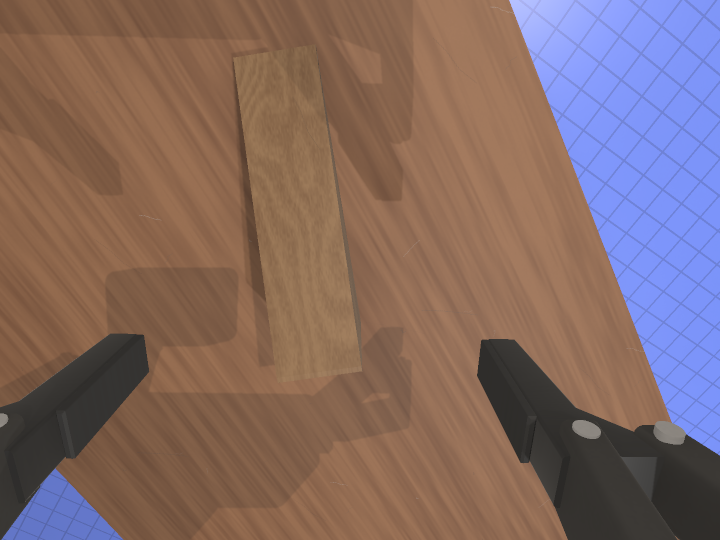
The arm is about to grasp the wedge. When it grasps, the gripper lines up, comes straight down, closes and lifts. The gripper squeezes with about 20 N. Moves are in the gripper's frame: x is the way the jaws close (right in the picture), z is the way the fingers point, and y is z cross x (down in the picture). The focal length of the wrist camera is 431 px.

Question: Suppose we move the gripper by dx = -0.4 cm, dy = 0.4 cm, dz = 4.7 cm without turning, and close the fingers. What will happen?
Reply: It's held firmly, and lifts cleanly.
